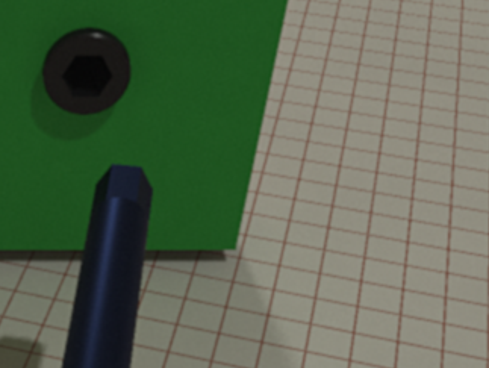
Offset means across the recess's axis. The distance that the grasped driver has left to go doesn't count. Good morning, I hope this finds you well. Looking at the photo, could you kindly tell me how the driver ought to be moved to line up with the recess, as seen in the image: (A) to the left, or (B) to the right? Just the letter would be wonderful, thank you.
A

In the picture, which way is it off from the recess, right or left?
right

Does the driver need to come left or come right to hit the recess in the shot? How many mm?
Left, 4 mm

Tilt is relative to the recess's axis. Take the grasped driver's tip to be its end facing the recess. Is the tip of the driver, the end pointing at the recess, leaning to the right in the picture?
Yes

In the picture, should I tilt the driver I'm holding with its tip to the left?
Yes
